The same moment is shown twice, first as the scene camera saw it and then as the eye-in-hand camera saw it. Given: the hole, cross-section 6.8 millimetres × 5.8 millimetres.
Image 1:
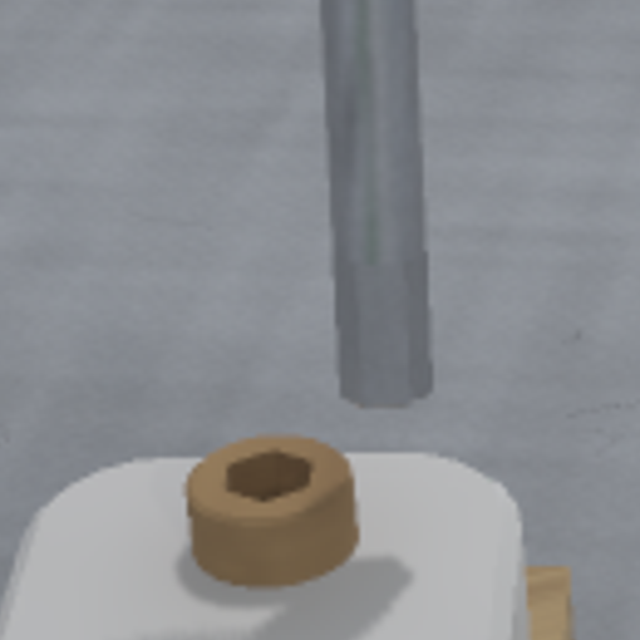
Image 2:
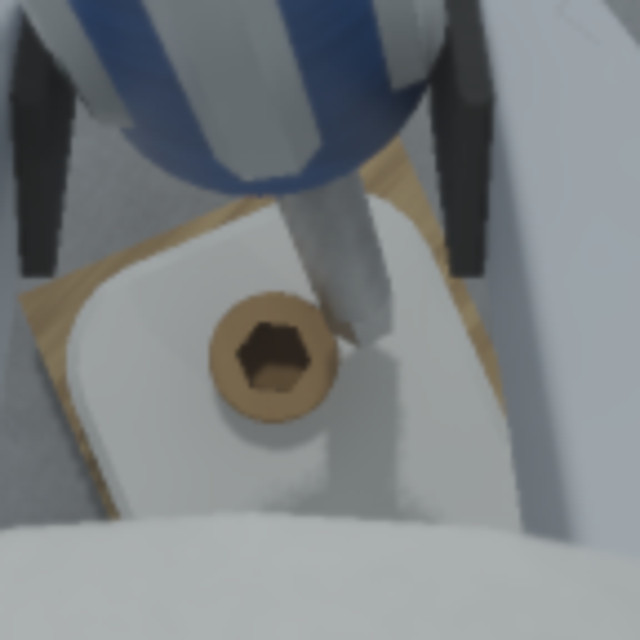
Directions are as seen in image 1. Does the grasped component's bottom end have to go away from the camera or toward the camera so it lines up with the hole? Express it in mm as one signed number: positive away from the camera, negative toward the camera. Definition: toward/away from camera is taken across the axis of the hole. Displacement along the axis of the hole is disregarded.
0.9
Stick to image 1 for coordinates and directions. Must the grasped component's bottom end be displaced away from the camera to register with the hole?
Yes
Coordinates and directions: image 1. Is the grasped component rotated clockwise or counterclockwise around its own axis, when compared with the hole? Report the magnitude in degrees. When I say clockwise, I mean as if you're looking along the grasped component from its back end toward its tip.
Clockwise, 23 deg
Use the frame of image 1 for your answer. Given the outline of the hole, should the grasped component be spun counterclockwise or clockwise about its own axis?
Counterclockwise
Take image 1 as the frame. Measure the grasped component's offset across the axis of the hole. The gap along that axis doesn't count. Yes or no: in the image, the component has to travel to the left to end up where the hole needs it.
Yes
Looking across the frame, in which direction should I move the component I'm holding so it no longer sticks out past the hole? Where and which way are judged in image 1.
To the left.
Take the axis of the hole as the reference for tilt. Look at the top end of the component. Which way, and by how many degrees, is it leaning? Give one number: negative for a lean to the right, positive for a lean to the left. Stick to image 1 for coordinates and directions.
-3°
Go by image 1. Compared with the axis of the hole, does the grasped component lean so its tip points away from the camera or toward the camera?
Toward
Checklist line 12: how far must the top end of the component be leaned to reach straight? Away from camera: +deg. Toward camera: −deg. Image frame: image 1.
-15°
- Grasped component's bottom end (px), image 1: [386, 398]
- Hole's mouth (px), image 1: [268, 475]
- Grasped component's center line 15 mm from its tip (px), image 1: [376, 180]
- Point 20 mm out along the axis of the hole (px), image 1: [239, 215]
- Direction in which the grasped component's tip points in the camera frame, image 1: [0.05, 0.98, 0.20]
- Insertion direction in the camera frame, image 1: [0.09, 0.89, 0.44]
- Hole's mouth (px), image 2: [273, 357]
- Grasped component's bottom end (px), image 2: [361, 314]
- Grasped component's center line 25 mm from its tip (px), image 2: [334, 235]
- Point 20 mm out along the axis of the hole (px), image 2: [267, 362]
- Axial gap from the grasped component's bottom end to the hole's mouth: 5.6 mm
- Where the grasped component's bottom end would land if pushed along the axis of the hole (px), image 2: [361, 314]
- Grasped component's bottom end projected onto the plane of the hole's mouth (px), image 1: [393, 469]
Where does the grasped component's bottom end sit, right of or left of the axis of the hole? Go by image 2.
Right
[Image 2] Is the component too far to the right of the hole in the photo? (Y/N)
Y
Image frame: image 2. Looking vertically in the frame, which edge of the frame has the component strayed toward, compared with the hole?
The top edge
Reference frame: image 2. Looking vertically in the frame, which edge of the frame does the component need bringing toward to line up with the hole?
The bottom edge
